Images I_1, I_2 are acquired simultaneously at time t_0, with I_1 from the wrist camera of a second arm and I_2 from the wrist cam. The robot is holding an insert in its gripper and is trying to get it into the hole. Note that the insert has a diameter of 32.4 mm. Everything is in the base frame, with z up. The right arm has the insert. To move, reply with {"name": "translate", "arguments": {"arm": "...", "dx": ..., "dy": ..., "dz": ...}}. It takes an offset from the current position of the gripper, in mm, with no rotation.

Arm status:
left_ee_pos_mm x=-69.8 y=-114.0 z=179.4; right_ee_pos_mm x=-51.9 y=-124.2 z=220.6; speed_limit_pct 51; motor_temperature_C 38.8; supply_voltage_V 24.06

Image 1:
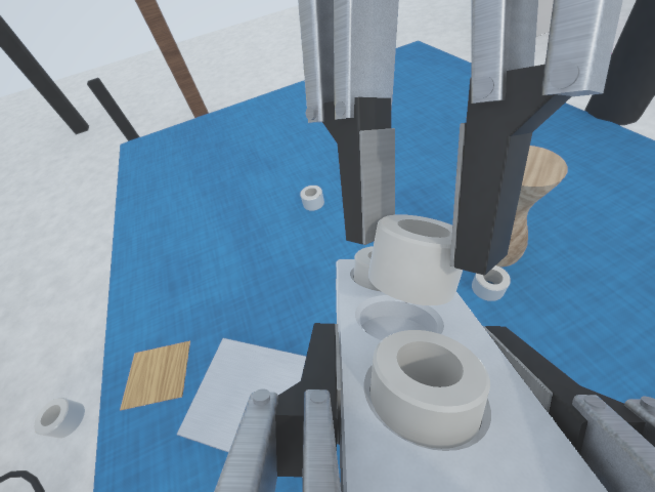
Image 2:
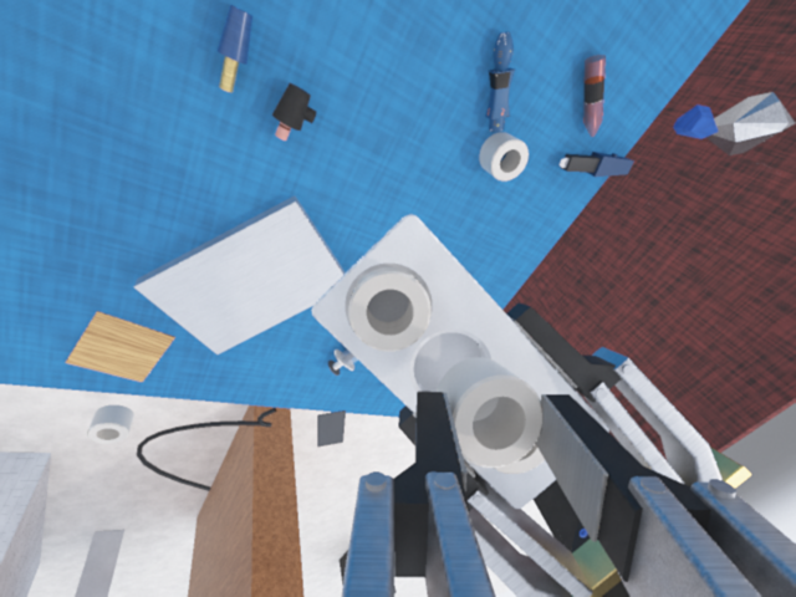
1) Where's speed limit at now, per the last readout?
51%
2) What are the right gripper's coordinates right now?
x=-51.9 y=-124.2 z=220.6
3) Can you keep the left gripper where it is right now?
{"name": "translate", "arguments": {"arm": "left", "dx": 0.0, "dy": 0.0, "dz": 0.0}}
